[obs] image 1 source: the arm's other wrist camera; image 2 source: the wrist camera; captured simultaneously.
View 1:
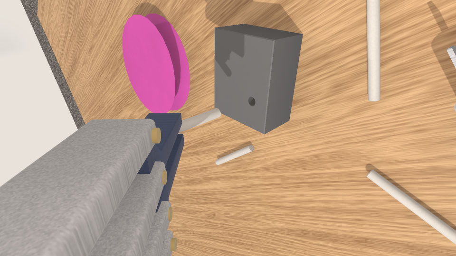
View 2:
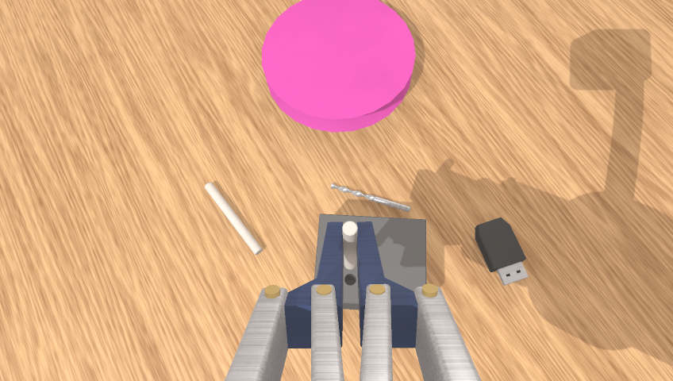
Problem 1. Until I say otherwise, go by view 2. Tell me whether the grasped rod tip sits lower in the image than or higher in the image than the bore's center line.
higher
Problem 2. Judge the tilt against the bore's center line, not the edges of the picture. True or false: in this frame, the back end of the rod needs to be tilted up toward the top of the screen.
False
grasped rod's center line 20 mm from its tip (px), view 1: [188, 123]
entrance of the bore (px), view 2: [350, 279]
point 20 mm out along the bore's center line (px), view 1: [228, 111]
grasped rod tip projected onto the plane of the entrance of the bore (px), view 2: [350, 274]
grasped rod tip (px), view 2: [350, 263]
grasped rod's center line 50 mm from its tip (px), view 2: [350, 231]
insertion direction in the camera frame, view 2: [0.03, 0.36, 0.93]
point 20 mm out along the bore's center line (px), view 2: [350, 271]
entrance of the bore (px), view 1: [251, 101]
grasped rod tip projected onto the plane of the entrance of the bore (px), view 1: [248, 100]
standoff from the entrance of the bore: 25.1 mm
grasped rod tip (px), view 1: [218, 112]
